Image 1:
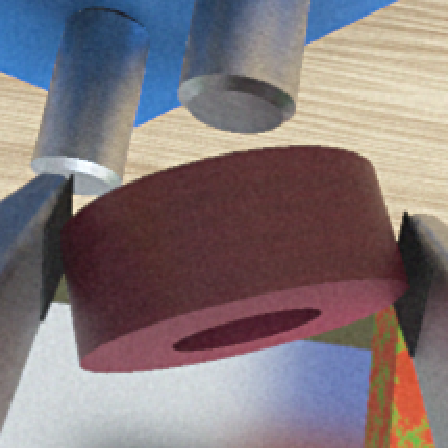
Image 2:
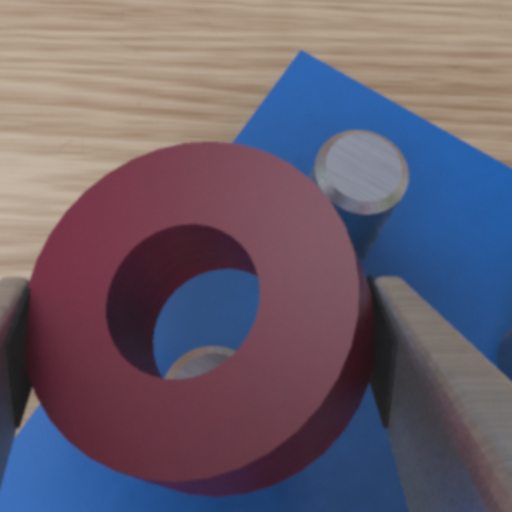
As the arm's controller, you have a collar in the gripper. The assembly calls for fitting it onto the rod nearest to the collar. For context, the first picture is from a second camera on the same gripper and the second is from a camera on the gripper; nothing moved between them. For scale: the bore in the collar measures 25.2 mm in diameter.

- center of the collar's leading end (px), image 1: [219, 211]
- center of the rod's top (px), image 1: [235, 113]
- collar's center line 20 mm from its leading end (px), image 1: [245, 324]
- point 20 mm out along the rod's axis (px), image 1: [217, 223]
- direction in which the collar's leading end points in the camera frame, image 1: [-0.23, -0.92, 0.32]
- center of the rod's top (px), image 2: [214, 395]
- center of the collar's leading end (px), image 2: [220, 336]
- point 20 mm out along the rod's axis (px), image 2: [222, 369]
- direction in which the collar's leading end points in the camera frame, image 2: [0.31, 0.36, 0.88]
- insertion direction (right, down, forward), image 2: [-0.05, 0.38, 0.92]
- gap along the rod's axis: 0.0156 m
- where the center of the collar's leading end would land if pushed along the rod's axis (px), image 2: [214, 358]
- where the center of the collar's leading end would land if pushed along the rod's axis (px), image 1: [232, 129]
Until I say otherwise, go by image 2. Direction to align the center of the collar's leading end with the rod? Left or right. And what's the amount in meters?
right, 0.0001 m
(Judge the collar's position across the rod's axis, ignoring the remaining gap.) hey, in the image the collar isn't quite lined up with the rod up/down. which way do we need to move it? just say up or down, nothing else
down
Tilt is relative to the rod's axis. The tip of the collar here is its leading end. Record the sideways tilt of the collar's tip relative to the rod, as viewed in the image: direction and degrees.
Right, 21°
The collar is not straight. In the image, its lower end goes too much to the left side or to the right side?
right
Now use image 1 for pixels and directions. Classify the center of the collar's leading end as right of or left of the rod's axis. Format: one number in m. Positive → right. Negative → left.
0.0000
